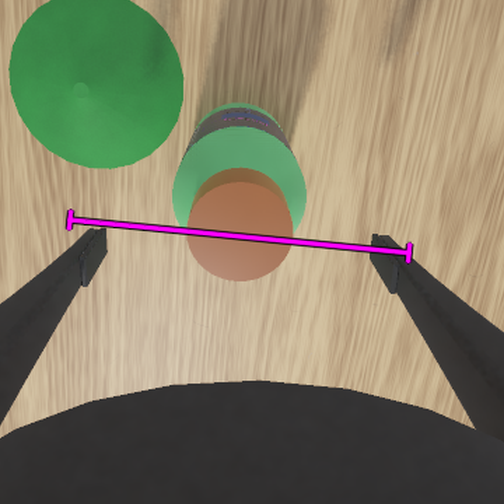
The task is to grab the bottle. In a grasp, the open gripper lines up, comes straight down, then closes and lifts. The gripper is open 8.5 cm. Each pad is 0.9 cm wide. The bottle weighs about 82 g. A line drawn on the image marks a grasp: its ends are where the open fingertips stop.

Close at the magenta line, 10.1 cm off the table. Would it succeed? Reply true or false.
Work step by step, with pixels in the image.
Open fingertips: [70, 219] and [408, 252]
Way in: clear.
Between the pads: nothing. They close 0.6 cm short of it.
Answer: false
